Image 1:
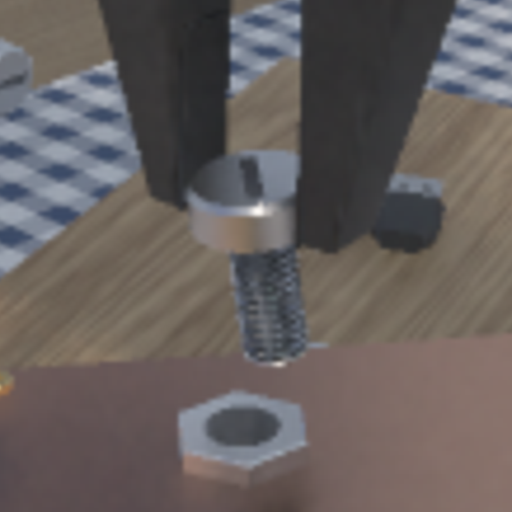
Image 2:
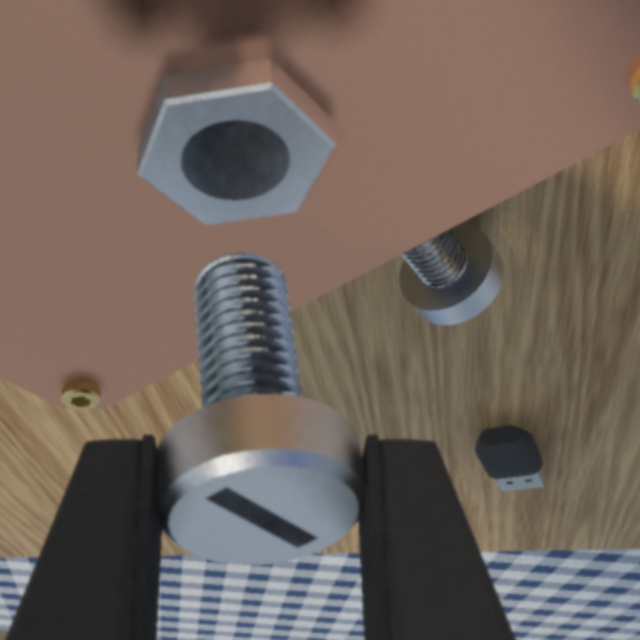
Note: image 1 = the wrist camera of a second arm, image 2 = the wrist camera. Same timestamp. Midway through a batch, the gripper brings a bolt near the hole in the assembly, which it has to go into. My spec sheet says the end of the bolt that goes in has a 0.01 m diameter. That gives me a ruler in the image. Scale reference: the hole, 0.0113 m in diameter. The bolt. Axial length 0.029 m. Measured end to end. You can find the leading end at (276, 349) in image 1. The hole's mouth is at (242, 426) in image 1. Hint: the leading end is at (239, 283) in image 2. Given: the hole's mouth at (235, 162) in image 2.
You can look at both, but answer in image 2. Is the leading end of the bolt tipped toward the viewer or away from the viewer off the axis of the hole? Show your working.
Leading end at (239, 283)
20 mm back along its center line: (255, 437)
If it were straight, that would be at (245, 447)
The difference has a component of 8.9 px toward the viewer
At about 5.27 px/mm, that's 8.9 / 5.27 = 1.7 mm
Its rear end leans asin(1.7 / 20) = 5° that way, so its leading end points away from the viewer
Answer: away
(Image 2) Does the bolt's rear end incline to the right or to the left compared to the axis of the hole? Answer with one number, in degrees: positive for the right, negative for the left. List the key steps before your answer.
Leading end at (239, 283)
20 mm back along its center line: (255, 437)
If it were straight, that would be at (245, 447)
The difference has a component of 10.3 px to the right
At about 10.51 px/mm, that's 10.3 / 10.51 = 1.0 mm
Its rear end leans asin(1.0 / 20) = 3° that way, so its leading end points to the left
Answer: 3
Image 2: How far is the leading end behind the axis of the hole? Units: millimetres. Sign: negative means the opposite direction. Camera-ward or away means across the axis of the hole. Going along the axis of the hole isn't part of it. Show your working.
Image 2: leading end at (239, 283), hole at (235, 162)
Image 1: leading end at (276, 349), hole at (242, 426)
Let g be the gap along the axis, d the offset away from image 2's camera, and s the offset to the right in image 2
s ≈ 0.0 mm
In image 2 it looks 12.5 mm out along the axis: 0.7 g + 0.71 d = 12.5
In image 1 it looks 5.6 mm across the axis (right is positive): 0.58 d - 0.81 s = 5.6
Solving: g = 8.1 mm, d = 9.7 mm
Answer: 9.7
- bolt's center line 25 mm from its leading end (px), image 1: (255, 201)
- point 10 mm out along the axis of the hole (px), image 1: (239, 367)
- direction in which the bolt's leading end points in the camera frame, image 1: [0.19, 0.87, 0.46]
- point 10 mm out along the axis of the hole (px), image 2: (238, 236)
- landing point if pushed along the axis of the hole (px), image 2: (237, 225)
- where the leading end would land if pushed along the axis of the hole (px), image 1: (278, 397)
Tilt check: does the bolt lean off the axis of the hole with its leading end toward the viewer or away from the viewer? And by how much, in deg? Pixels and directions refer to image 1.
away, 2°
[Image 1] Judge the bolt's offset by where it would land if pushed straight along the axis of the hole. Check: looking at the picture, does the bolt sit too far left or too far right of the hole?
Too far right
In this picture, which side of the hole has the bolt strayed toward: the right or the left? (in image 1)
It has strayed toward the right.
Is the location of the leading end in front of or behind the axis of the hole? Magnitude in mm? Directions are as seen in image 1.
behind, 7.8 mm
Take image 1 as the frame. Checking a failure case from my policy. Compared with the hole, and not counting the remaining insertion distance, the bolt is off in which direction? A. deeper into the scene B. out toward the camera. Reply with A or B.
A
